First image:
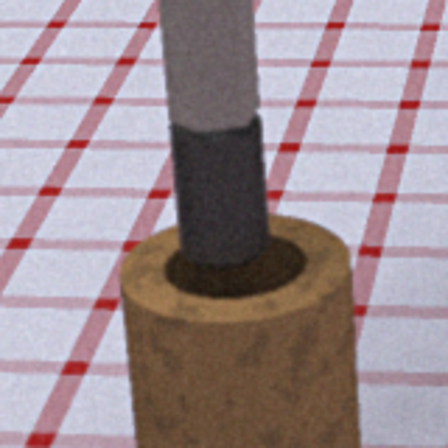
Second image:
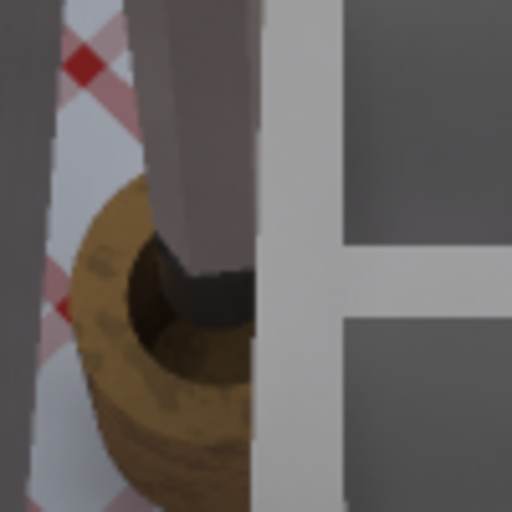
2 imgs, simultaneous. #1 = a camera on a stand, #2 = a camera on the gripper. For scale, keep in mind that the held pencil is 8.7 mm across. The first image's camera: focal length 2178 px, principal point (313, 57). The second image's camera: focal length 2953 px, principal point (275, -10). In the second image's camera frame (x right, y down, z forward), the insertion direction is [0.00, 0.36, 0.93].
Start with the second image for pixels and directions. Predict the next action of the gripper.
It's lined up and straight, so guide it straight in.
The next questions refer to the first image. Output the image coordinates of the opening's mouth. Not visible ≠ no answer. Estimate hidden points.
(235, 264)
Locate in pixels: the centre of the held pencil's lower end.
(225, 253)
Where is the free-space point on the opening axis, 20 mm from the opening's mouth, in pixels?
(220, 71)
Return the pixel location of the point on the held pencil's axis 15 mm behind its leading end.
(214, 108)
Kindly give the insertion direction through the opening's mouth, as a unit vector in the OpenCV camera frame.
[0.05, 0.92, 0.38]
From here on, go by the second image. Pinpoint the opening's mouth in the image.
(219, 295)
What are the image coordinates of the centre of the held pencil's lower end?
(219, 276)
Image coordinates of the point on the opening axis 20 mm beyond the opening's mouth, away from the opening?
(213, 217)
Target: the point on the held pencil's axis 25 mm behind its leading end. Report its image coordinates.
(212, 173)
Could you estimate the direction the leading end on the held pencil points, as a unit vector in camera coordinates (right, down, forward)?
[0.00, 0.36, 0.93]
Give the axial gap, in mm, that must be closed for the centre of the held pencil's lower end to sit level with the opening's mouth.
1.6 mm
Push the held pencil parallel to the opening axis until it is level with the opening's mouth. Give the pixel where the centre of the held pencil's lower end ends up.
(220, 282)
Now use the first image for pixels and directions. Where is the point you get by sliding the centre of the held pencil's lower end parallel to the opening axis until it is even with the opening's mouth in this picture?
(226, 268)
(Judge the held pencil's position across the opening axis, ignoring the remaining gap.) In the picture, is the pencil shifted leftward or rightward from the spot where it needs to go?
It's shifted leftward.
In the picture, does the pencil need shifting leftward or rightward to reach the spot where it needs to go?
It needs shifting rightward.
